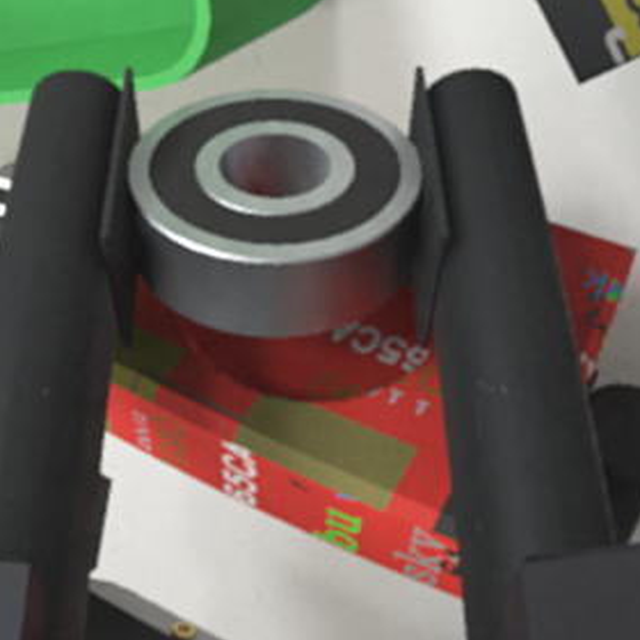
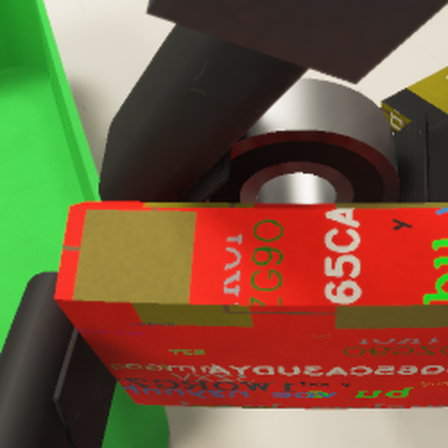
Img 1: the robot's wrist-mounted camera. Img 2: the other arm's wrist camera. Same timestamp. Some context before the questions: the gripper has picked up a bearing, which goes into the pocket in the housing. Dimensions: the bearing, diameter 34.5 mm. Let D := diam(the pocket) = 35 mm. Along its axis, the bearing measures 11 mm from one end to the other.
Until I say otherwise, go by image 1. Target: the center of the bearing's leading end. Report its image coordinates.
(274, 238)
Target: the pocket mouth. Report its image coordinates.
(315, 287)
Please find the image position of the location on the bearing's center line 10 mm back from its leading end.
(274, 172)
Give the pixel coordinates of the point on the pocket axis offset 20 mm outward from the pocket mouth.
(320, 178)
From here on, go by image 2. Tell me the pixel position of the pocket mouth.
(319, 272)
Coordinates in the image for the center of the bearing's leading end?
(296, 197)
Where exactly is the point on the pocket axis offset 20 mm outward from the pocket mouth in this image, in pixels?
(319, 167)
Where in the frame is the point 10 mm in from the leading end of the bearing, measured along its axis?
(294, 151)
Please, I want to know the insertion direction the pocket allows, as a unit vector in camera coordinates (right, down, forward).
[0.00, 0.83, -0.56]
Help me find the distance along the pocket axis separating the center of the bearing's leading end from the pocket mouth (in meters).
0.012 m
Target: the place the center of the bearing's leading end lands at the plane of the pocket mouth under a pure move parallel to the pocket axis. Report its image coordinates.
(295, 261)
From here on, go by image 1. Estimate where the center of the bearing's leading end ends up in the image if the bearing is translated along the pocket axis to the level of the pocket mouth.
(273, 298)
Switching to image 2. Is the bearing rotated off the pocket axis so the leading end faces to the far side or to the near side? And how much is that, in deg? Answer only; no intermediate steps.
near side, 7 degrees
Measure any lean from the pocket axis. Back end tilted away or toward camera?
away
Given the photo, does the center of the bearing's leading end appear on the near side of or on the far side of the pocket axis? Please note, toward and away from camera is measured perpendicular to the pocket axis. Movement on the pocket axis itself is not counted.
near side
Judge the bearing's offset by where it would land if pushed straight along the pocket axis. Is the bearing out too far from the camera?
No
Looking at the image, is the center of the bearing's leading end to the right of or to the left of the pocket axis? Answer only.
left
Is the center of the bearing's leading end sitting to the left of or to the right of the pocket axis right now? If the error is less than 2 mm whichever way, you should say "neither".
left
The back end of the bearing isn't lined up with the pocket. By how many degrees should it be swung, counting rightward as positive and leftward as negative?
+3°
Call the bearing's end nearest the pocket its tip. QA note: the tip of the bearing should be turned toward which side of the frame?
Left
